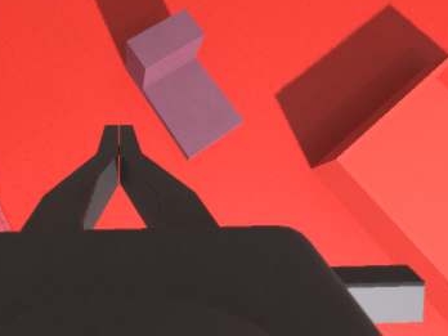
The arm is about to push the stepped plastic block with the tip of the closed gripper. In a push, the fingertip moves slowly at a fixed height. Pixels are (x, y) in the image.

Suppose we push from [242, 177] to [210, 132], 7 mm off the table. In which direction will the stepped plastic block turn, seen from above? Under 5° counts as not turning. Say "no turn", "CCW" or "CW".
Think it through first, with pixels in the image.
In the image, it goes mostly up.
The center of mass is at [172, 71]. Projected to the push's height, it's at [170, 76].
The push's line passes through the center of mass.
Pushing up, through the center of mass, slides it with almost no turn.
Answer: no turn
